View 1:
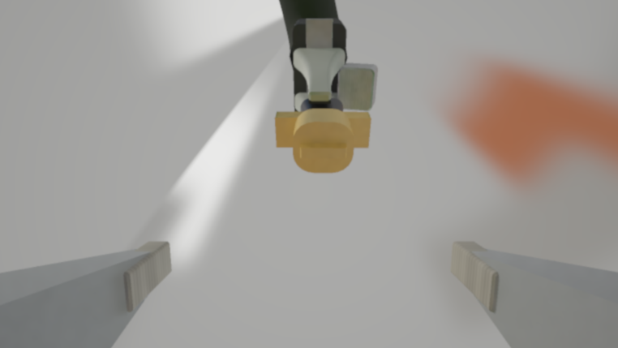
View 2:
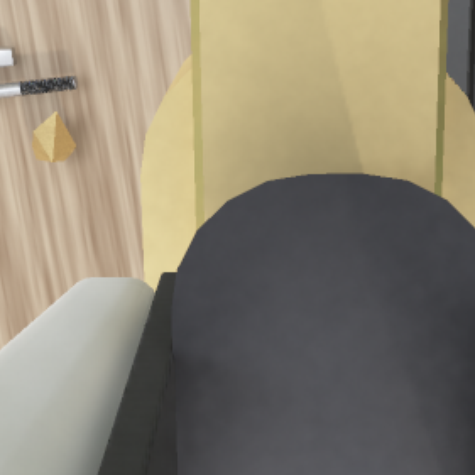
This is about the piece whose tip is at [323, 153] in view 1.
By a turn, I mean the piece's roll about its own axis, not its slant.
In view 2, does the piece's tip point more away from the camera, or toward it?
away

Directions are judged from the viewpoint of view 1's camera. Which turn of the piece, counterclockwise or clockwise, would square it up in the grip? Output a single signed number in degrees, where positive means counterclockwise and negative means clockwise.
0

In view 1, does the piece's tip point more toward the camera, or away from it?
toward
